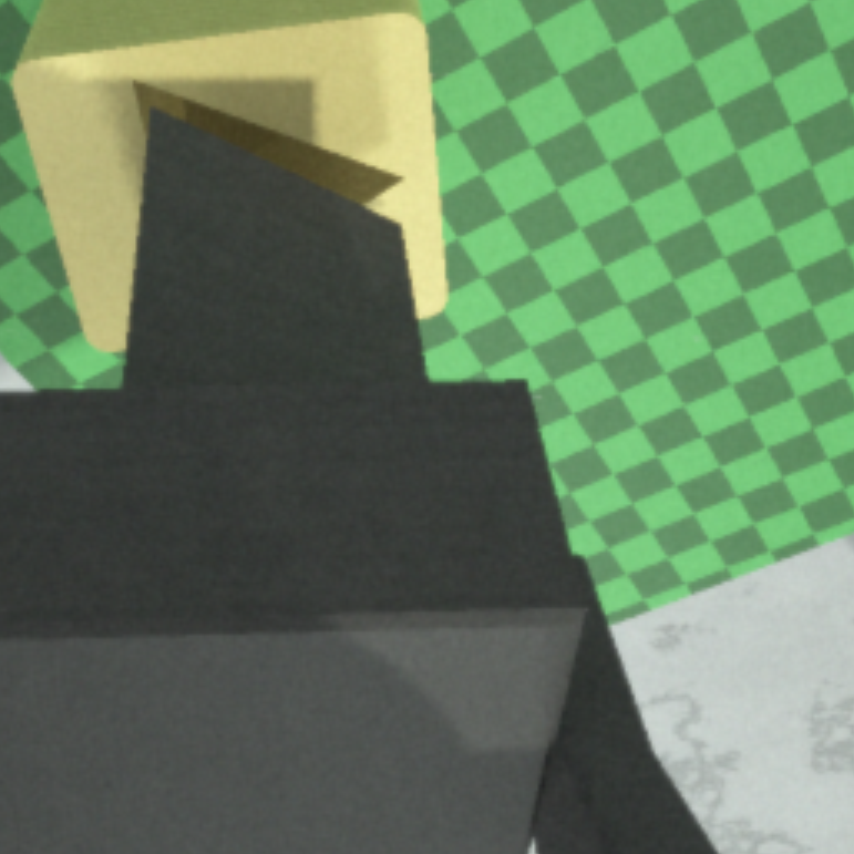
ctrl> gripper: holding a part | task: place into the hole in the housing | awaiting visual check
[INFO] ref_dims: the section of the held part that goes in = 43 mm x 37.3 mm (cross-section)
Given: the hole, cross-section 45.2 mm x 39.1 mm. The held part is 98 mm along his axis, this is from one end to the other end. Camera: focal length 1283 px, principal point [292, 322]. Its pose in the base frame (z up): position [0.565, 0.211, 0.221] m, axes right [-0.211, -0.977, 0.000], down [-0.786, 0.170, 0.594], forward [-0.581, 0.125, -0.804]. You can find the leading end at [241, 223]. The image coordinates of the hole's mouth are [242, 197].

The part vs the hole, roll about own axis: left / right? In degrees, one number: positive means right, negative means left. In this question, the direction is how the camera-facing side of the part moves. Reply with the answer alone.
8
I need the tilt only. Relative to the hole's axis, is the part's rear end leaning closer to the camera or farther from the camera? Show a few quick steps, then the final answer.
Leading end at [241, 223]
50 mm back along its center line: [241, 455]
If it were straight, that would be at [228, 440]
The difference has a component of 15.1 px farther from the camera
At about 6.02 px/mm, that's 15.1 / 6.02 = 2.5 mm
Its rear end leans asin(2.5 / 50) = 3° that way, so its leading end points closer to the camera
=> Farther
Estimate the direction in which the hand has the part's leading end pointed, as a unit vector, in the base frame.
[0.06, 0.02, -1.00]
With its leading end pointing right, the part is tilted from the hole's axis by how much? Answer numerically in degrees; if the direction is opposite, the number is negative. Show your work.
Leading end at [241, 223]
50 mm back along its center line: [241, 455]
If it were straight, that would be at [228, 440]
The difference has a component of 14.8 px right
At about 8.08 px/mm, that's 14.8 / 8.08 = 1.8 mm
Its rear end leans asin(1.8 / 50) = 2° that way, so its leading end points left
=> -2
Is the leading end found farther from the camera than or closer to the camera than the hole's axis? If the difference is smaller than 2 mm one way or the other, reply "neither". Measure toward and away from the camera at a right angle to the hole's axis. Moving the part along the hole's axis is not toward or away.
neither
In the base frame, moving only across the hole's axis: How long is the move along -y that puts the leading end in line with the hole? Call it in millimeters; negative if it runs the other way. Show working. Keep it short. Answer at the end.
Move right ≈ -0.1 mm, along [-0.28, -0.96, 0.00]
Move farther from the camera ≈ -0.4 mm, along [-0.96, 0.28, 0.00]
y: -0.1 × -0.96 + -0.4 × 0.28 = 0.0 mm
=> 0.0
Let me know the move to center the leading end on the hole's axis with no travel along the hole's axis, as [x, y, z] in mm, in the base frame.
[0.4, 0.0, 0.0]
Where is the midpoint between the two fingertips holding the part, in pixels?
[245, 615]
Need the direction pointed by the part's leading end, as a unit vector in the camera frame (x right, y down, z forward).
[-0.03, -0.64, 0.77]
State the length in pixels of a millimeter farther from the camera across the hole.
5.4
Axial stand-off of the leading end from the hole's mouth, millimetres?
7.1 mm
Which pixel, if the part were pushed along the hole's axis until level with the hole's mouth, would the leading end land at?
[242, 200]
